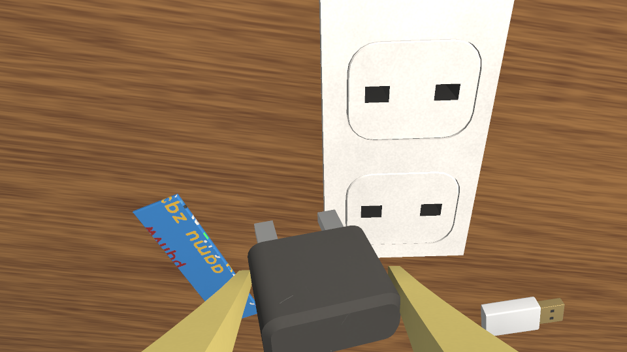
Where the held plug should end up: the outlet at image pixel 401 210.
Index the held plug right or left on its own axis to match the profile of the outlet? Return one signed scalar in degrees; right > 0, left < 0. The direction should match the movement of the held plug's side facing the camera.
0
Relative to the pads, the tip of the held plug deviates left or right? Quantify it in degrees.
Left, 14 degrees
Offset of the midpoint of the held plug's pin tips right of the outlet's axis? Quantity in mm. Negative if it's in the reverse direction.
-37.8
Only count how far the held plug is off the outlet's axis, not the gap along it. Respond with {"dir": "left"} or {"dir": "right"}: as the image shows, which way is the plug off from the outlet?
{"dir": "left"}
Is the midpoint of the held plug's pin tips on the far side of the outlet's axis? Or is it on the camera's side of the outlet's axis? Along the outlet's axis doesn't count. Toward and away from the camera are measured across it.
Camera's side
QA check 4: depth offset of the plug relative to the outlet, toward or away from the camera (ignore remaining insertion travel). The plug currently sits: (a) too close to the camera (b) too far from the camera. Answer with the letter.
a
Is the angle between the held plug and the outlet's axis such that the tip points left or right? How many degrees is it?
Left, 14 degrees
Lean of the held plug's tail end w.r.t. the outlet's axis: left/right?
Right
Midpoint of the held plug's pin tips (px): [295, 220]
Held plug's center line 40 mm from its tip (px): [326, 307]
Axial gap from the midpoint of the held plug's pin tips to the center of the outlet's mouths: 10.1 mm
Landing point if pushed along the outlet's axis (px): [295, 203]
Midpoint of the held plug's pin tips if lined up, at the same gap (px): [406, 227]
